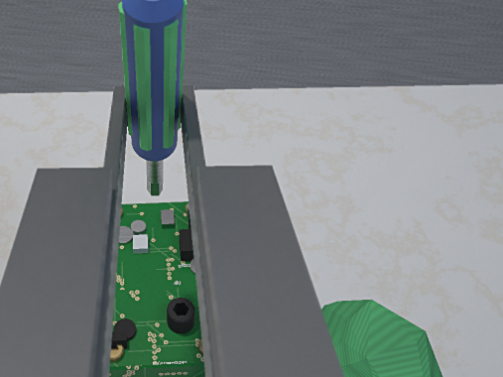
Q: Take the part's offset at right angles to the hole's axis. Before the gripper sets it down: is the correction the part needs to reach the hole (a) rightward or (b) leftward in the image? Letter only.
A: a
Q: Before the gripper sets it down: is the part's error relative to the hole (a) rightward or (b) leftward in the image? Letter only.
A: b
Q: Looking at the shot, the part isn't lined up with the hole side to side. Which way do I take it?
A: Right
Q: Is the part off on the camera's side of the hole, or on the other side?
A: the other side
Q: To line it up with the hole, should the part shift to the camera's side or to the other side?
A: the camera's side
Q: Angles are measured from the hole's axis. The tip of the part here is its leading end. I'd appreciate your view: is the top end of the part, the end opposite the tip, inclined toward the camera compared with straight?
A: Yes
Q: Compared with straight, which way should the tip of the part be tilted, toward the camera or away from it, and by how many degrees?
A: Toward the camera, 19°
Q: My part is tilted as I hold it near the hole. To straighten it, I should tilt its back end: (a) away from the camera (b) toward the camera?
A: a
